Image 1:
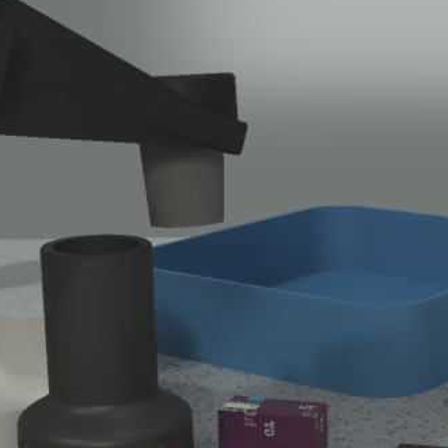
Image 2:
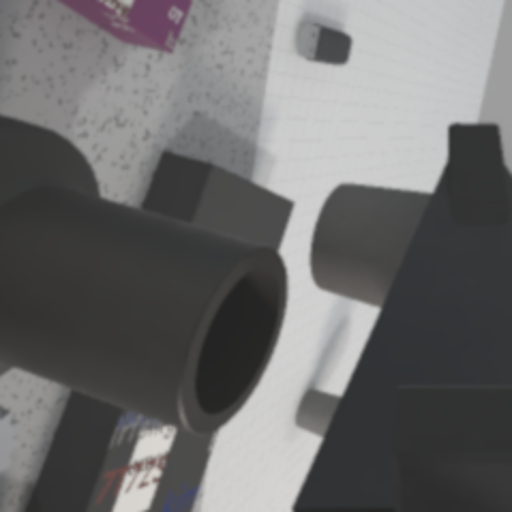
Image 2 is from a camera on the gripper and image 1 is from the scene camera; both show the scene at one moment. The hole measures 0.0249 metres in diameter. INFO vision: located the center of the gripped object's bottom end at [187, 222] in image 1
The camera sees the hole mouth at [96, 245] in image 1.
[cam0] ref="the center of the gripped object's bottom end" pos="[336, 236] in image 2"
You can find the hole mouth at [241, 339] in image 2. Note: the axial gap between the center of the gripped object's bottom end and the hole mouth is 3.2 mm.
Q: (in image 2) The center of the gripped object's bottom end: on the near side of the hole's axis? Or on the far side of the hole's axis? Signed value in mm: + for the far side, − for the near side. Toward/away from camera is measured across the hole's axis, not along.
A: 19
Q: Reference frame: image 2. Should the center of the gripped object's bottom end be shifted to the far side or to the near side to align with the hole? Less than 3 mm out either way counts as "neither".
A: near side
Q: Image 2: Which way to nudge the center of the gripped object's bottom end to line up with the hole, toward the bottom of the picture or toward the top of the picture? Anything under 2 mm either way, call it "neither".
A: down
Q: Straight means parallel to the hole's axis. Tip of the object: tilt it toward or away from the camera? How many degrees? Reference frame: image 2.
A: Toward, 4°
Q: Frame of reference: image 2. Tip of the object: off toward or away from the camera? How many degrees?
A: Away, 4°
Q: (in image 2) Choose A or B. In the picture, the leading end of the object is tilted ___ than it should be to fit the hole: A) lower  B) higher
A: A
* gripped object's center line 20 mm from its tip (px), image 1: [182, 155]
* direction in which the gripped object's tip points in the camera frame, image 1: [0.05, 0.98, 0.17]
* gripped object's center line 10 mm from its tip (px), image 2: [382, 245]
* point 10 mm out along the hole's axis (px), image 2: [294, 356]
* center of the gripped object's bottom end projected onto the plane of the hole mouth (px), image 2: [322, 231]
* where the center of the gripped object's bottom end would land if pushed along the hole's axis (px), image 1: [187, 233]
